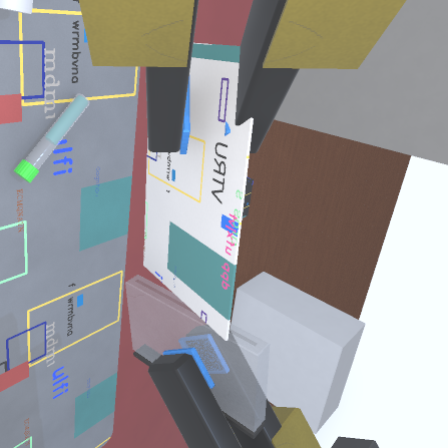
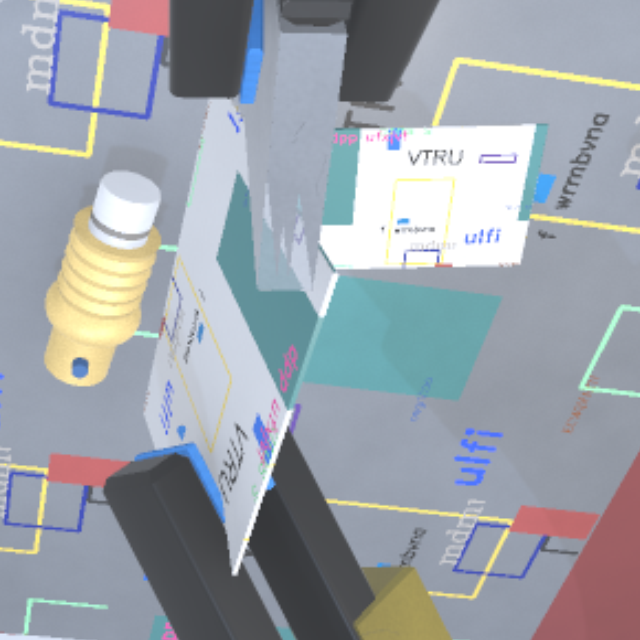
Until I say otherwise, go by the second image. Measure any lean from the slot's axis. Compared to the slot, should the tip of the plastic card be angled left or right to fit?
Left.
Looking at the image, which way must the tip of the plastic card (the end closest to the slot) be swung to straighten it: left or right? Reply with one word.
left
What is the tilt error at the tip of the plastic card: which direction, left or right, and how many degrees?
Right, 8°
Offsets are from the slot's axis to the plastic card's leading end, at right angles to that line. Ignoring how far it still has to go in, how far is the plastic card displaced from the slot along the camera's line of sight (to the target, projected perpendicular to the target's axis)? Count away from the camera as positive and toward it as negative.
+4 mm
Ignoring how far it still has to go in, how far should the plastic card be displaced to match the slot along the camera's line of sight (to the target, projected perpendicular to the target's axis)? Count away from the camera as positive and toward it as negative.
-4 mm
